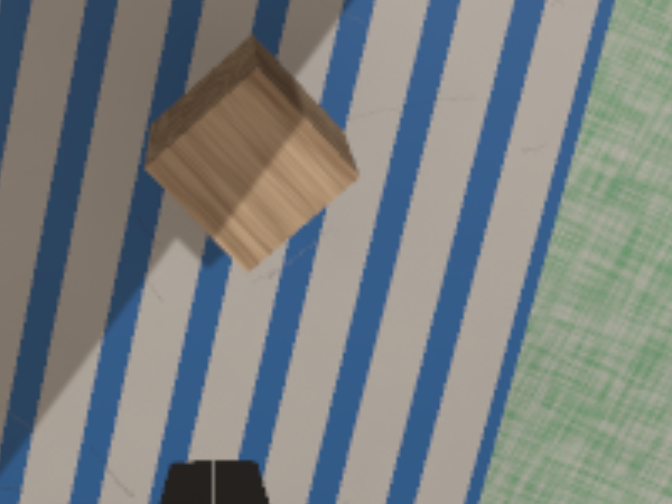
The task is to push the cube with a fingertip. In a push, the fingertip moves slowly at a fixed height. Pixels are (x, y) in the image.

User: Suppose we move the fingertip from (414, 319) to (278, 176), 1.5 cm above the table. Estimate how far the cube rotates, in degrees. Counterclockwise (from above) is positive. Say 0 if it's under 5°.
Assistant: 0
